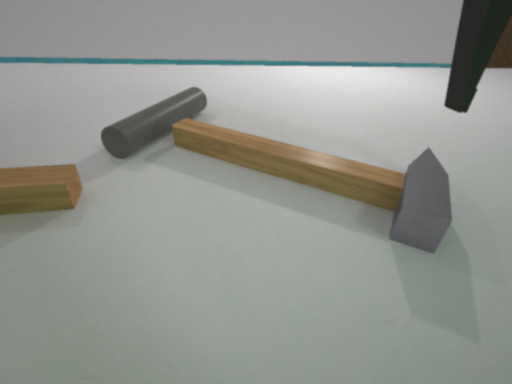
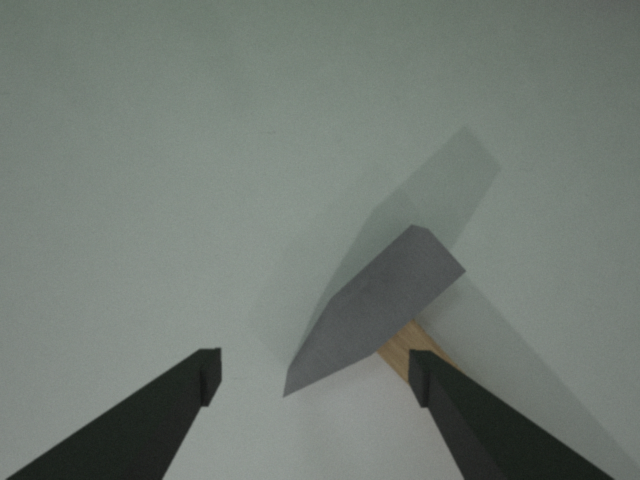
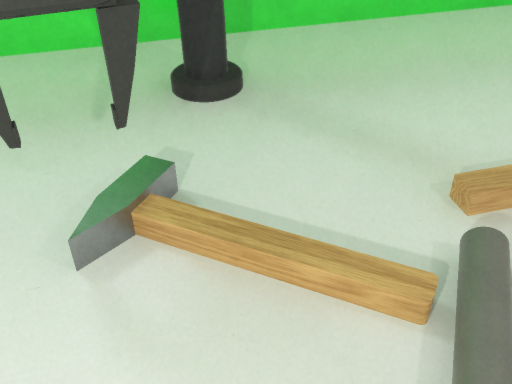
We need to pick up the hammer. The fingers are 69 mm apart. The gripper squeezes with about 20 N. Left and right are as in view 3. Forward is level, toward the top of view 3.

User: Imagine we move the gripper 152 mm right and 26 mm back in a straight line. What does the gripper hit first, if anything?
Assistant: Nothing
